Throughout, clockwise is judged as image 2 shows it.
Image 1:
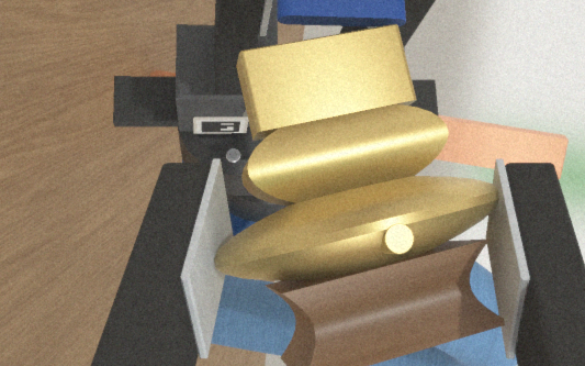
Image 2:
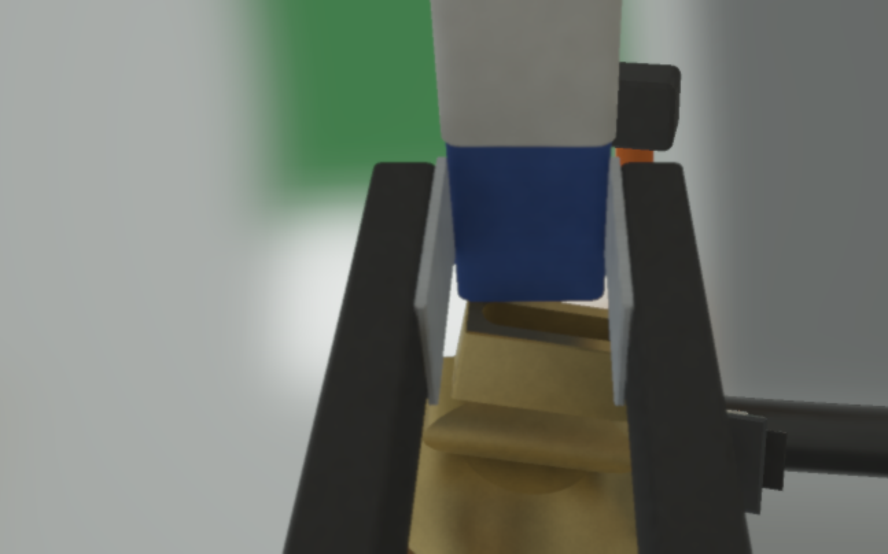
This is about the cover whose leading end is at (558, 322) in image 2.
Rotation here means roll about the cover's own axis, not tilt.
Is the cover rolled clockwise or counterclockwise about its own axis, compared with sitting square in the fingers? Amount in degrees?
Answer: 14° counterclockwise
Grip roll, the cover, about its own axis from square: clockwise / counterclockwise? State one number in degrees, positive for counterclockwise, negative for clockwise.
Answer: 14
